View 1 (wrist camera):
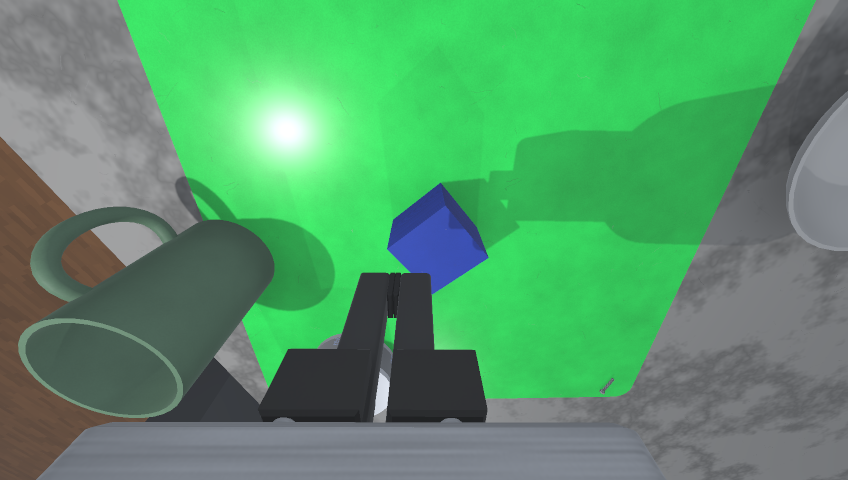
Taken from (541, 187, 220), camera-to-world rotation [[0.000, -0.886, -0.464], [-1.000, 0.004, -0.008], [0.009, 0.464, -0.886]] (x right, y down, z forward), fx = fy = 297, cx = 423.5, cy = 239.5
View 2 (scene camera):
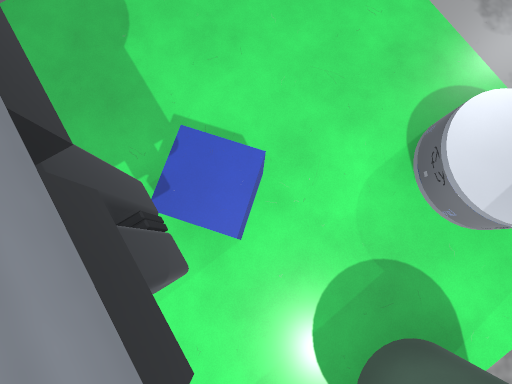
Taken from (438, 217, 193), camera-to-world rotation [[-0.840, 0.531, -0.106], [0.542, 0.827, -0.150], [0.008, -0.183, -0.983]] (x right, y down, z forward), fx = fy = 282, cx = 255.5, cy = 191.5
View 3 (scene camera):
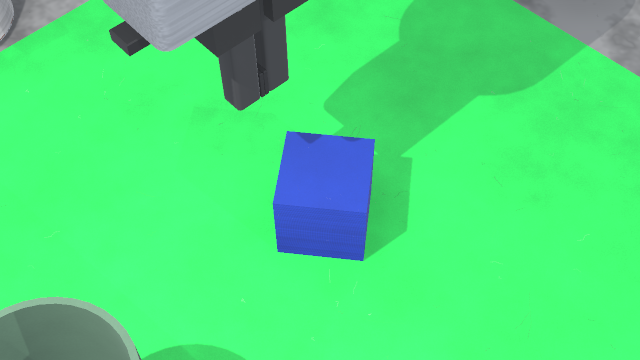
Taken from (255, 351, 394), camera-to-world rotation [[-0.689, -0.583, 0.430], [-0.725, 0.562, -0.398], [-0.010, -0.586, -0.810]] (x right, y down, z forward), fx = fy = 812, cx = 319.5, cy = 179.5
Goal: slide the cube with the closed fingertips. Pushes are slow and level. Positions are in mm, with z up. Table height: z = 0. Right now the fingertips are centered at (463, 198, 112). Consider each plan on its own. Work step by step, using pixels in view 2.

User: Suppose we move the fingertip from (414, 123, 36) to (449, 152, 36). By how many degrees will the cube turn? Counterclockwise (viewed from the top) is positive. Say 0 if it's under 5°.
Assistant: Center of mass: (214, 188)
Path: (203, 90) to (177, 158)
Looking along the push, its line passes 24 mm right of the center of mass.
Pushing on the right turns it counterclockwise.
Answer: 34

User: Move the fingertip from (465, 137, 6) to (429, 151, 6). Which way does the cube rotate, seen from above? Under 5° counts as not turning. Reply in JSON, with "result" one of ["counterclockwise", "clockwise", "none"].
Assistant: Center of mass: (214, 188)
Path: (157, 167) to (214, 155)
Looking along the push, its line passes 27 mm left of the center of mass.
Pushing on the left turns it clockwise.
Answer: {"result": "clockwise"}
